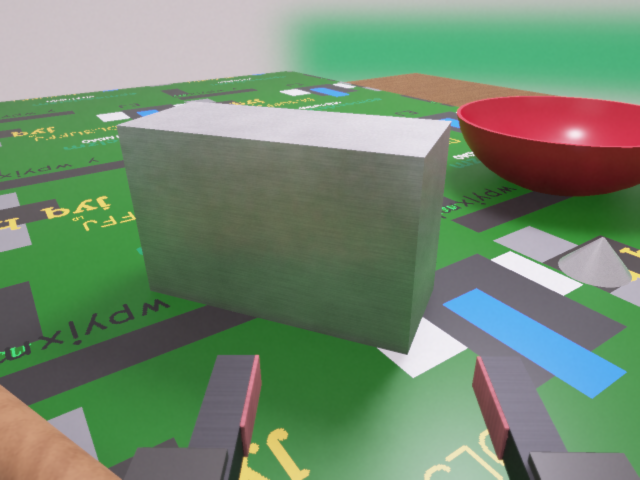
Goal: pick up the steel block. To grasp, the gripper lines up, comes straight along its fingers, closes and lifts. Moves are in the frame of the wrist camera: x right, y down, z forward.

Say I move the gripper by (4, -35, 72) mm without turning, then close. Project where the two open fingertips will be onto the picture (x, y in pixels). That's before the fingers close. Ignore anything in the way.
(288, 252) and (433, 252)

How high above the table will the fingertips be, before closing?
47 mm

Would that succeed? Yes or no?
No

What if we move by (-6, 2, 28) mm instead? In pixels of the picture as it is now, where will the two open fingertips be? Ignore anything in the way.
(253, 355) and (433, 356)

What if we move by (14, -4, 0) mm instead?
(303, 355) and (516, 356)
